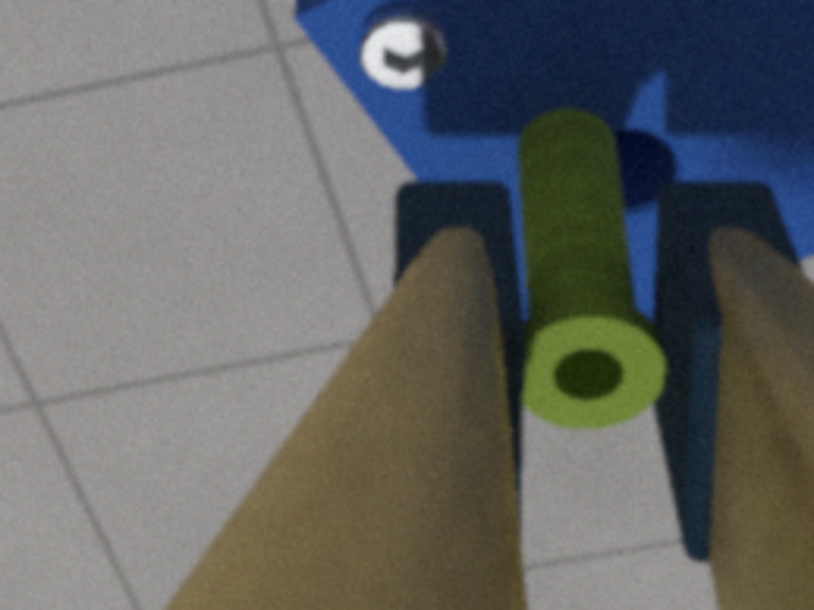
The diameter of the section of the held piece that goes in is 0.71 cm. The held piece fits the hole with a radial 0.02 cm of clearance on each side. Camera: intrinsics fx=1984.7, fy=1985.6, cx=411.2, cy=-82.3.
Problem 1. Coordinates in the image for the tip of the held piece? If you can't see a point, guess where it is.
(565, 148)
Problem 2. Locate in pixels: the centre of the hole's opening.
(626, 172)
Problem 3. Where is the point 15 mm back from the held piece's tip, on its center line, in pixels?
(580, 290)
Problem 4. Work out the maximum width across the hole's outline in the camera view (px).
103
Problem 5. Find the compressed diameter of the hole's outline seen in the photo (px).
80
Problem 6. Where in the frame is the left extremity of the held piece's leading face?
(517, 153)
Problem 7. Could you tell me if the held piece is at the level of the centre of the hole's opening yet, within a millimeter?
yes
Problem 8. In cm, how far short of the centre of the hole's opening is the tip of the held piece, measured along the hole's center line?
0.02 cm
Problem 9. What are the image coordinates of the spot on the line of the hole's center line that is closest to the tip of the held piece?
(626, 174)
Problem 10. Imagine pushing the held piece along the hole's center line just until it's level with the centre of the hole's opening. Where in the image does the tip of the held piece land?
(565, 146)
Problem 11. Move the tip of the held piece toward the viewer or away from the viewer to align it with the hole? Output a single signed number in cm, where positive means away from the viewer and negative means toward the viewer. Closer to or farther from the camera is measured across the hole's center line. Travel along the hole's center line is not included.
0.30
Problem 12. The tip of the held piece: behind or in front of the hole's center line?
in front
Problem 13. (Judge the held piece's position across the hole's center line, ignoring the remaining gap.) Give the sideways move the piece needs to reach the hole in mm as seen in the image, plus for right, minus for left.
+4.1 mm
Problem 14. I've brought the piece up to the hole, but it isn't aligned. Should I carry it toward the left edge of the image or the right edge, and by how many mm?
The right edge, 4.1 mm
